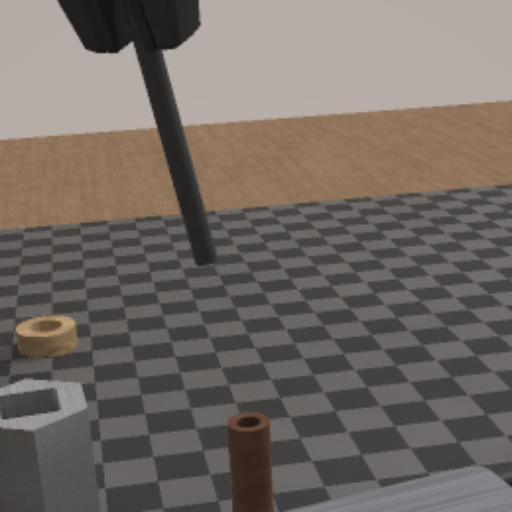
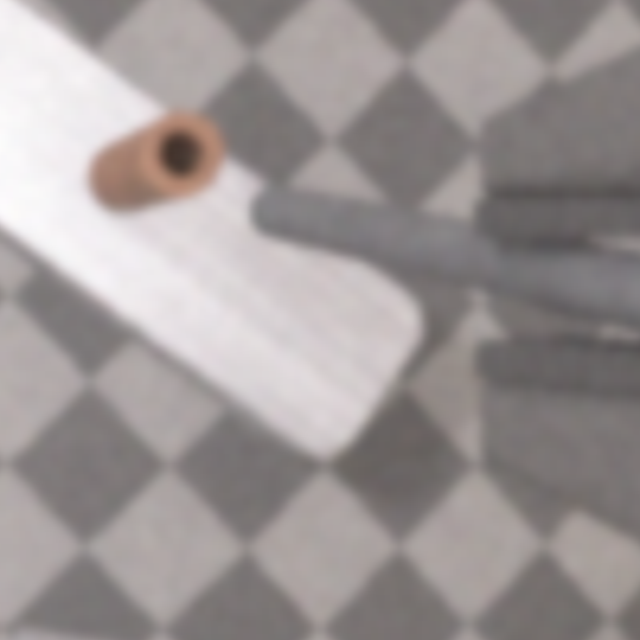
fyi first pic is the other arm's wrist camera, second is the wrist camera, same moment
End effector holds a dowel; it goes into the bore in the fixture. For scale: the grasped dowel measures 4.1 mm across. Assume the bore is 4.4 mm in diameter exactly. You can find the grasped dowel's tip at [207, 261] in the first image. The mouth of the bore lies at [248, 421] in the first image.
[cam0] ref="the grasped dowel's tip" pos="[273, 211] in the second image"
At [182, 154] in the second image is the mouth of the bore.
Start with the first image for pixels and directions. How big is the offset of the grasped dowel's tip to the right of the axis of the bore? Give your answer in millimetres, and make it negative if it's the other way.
-6
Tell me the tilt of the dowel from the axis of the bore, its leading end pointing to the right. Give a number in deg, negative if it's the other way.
11
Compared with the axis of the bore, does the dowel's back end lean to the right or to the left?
left
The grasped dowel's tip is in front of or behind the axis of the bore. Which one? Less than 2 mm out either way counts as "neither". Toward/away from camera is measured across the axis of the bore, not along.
behind
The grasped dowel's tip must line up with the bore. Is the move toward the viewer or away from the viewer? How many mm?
4 mm toward
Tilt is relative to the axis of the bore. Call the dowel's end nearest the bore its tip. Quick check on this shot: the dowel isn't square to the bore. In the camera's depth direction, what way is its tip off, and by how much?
Away from the camera, 2°
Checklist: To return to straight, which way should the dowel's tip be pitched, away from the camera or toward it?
The tip should be pitched 2° toward the camera.
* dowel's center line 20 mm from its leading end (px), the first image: [176, 150]
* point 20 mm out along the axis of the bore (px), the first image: [243, 320]
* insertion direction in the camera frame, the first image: [0.04, 0.91, 0.41]
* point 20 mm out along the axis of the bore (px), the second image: [236, 132]
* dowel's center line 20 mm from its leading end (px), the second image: [392, 237]
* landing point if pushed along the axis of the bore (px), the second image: [185, 230]
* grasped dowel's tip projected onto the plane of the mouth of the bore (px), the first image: [217, 414]
